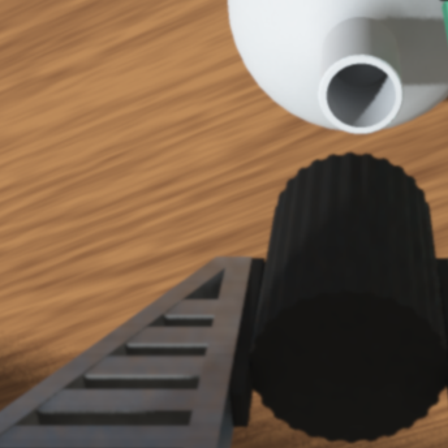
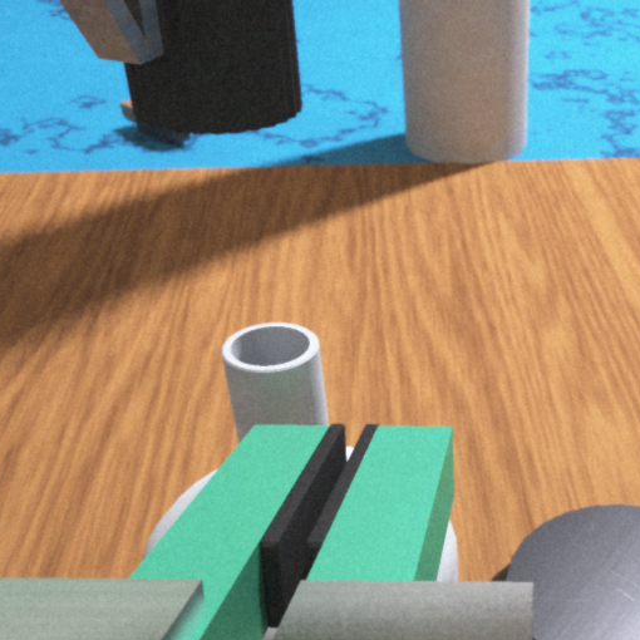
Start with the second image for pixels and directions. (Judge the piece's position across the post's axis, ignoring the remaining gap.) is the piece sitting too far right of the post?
no

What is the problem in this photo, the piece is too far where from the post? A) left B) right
A

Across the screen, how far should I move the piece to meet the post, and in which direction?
1.6 mm to the right

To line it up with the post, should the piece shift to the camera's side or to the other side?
the camera's side

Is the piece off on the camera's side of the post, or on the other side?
the other side
